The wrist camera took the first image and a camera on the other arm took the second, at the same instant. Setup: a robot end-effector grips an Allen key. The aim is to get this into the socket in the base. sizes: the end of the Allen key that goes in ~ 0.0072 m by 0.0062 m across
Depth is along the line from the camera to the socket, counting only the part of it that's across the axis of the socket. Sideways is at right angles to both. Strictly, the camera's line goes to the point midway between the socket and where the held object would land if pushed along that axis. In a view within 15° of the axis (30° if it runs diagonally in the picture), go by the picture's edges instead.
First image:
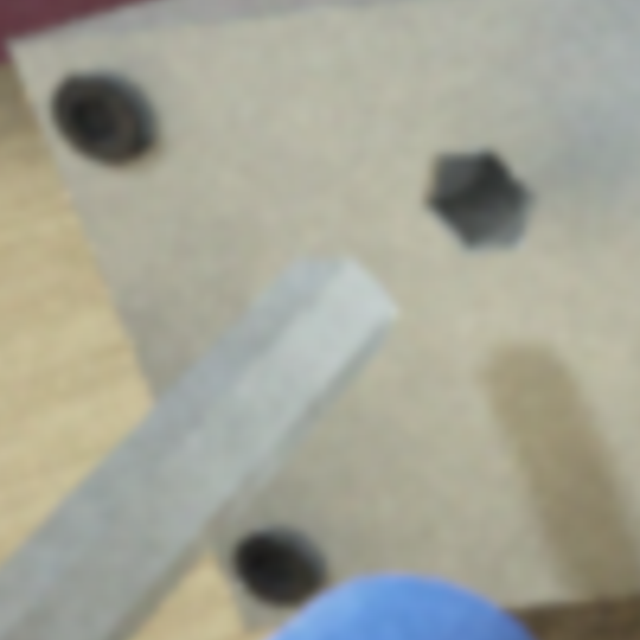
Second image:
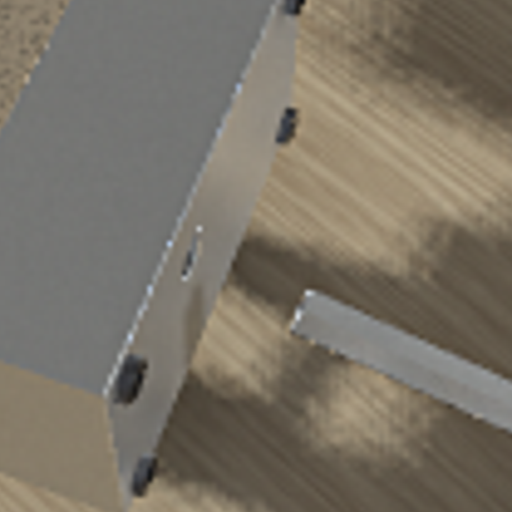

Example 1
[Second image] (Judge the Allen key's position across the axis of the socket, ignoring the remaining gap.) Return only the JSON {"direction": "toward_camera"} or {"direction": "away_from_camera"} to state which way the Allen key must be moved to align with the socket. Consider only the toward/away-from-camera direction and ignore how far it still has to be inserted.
{"direction": "toward_camera"}
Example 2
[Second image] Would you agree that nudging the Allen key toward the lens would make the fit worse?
No
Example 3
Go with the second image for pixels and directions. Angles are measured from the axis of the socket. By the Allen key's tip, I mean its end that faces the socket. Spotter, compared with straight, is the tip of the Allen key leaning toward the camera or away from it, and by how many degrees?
Toward the camera, 10.4°
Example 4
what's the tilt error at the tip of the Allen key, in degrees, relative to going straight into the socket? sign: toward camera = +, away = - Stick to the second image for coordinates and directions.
+10.4°
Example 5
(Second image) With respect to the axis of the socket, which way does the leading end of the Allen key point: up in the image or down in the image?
up
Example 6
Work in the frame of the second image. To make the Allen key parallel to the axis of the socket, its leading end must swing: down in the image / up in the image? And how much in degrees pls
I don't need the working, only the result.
down, 7.0 deg
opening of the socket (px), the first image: [478, 201]
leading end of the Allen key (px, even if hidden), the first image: [344, 299]
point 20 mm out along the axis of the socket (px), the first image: [332, 281]
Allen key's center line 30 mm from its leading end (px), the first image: [97, 570]
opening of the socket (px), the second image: [192, 254]
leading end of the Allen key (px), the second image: [298, 310]
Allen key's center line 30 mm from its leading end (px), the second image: [494, 400]
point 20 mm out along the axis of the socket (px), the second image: [331, 298]
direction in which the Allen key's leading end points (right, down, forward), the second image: [-0.91, -0.42, 0.03]
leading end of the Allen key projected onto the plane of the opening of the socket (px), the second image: [187, 274]
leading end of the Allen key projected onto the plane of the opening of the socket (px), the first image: [459, 233]
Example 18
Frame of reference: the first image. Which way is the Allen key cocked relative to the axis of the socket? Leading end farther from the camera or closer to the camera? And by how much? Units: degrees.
closer, 5.8 deg
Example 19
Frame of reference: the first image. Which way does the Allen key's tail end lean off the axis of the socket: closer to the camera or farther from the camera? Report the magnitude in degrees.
farther, 5.8 deg
